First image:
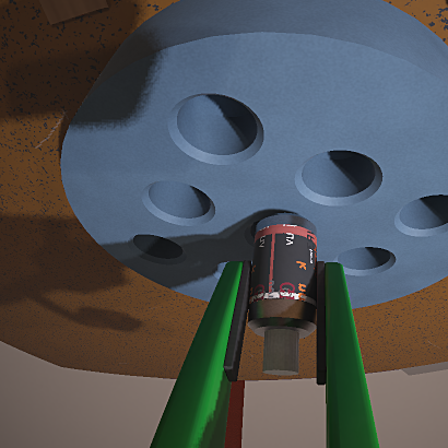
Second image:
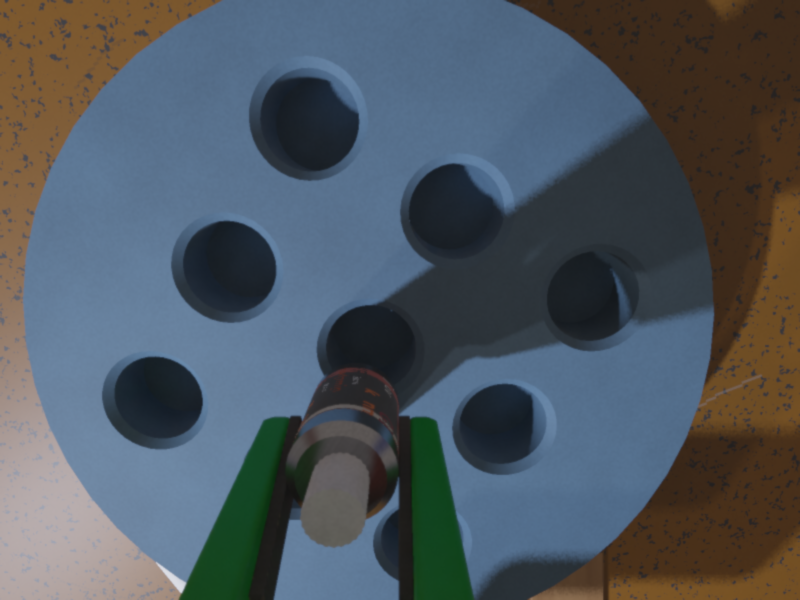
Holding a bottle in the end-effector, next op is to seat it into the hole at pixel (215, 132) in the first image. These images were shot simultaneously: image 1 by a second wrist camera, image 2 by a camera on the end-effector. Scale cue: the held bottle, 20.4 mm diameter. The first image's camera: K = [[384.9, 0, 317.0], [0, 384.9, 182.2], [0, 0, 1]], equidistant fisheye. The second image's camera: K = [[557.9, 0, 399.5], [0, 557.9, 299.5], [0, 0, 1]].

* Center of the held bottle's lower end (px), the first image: (286, 225)
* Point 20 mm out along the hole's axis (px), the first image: (200, 193)
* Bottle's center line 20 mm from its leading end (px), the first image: (283, 280)
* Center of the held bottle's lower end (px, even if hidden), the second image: (356, 400)
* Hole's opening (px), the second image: (422, 543)
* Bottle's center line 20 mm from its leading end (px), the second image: (349, 437)
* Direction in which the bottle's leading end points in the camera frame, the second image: [0.00, -0.20, 0.98]
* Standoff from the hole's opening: 2 mm
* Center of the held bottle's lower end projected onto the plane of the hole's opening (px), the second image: (357, 397)
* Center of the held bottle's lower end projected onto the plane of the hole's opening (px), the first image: (286, 220)

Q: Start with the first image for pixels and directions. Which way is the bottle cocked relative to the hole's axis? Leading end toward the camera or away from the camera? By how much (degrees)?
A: 1.9 degrees toward

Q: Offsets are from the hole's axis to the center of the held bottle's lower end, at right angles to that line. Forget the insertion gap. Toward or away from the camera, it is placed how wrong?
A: Too far away from the camera

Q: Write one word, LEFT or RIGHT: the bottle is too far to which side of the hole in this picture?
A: RIGHT

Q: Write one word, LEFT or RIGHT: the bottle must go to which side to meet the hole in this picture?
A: LEFT

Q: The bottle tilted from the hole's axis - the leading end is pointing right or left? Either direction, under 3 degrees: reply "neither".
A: neither

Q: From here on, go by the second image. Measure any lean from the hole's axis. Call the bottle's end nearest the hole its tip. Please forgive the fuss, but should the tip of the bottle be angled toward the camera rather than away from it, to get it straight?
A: Yes

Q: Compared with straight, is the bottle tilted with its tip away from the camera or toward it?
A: It's tilted with its tip away from the camera.
